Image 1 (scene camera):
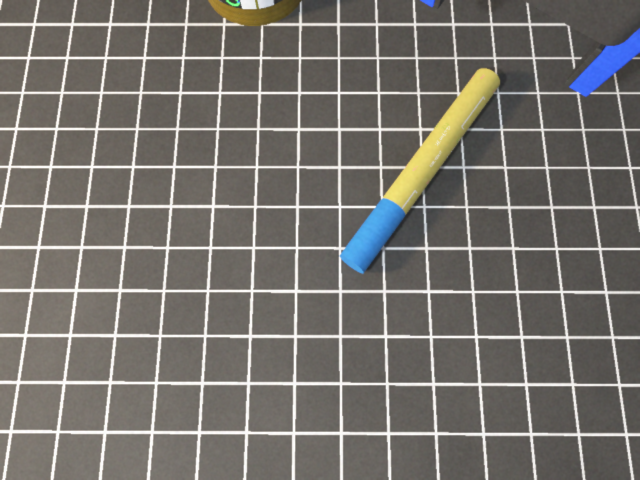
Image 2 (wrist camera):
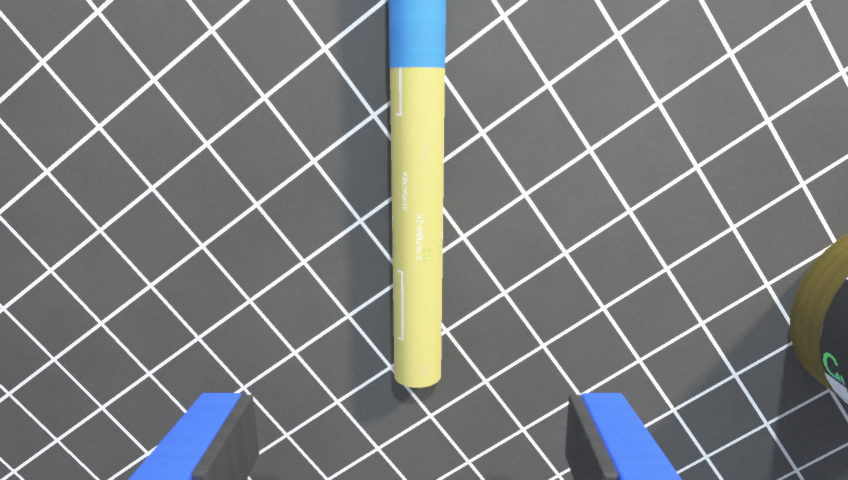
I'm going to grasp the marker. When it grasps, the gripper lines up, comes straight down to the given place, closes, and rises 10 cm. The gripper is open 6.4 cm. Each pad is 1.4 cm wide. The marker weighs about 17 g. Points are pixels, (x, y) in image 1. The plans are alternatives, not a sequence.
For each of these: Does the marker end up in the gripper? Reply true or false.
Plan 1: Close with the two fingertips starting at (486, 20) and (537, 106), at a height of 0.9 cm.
false
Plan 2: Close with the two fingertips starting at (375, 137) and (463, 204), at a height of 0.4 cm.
true
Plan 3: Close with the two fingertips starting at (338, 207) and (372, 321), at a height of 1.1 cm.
false
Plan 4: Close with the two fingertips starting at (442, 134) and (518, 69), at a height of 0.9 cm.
false
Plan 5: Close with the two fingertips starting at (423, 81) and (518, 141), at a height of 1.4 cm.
false
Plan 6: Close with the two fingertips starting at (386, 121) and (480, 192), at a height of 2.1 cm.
false
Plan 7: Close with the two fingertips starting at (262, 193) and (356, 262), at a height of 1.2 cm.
false
